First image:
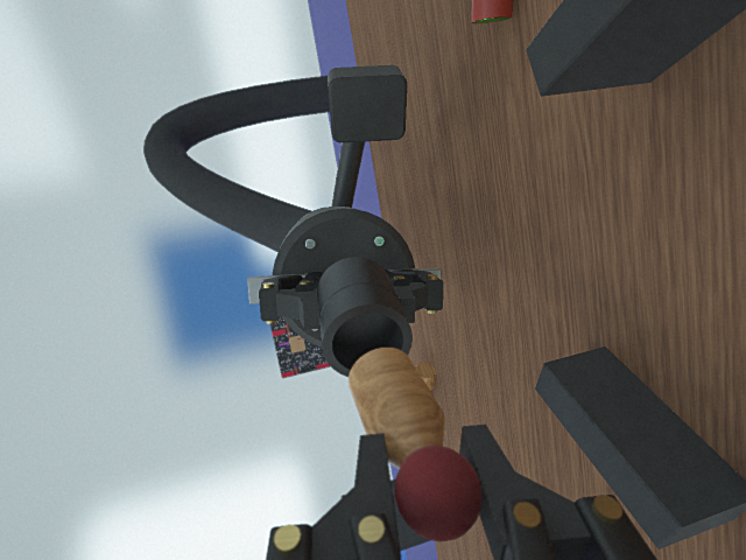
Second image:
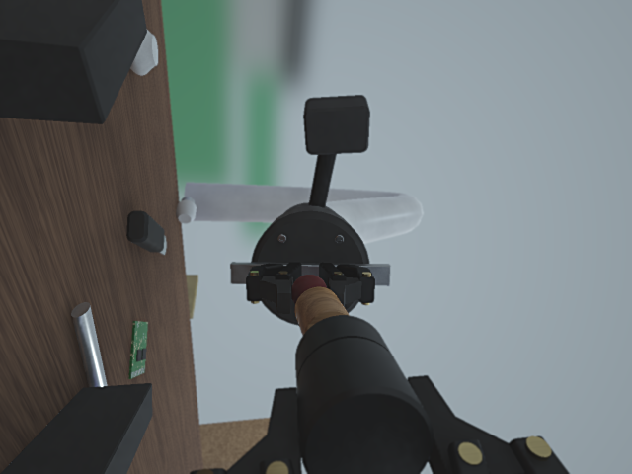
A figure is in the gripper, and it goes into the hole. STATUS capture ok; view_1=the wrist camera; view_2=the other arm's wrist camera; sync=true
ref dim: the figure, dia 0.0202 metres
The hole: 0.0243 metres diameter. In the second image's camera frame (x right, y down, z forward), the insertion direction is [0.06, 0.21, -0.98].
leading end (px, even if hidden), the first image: (380, 375)
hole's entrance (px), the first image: (368, 343)
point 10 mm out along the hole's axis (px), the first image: (372, 362)
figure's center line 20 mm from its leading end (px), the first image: (403, 422)
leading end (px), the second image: (330, 334)
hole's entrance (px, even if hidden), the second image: (340, 358)
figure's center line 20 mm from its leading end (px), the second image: (318, 311)
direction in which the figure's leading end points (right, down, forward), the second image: [0.19, 0.25, -0.95]
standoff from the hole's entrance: 16.4 mm
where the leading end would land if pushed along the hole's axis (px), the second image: (336, 357)
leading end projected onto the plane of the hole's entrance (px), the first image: (371, 343)

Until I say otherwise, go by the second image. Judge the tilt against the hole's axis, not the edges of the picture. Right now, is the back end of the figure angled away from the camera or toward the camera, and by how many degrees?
Toward the camera, 5 degrees

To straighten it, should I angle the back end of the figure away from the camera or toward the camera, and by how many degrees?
Away from the camera, 5 degrees

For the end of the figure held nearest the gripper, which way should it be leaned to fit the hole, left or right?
right
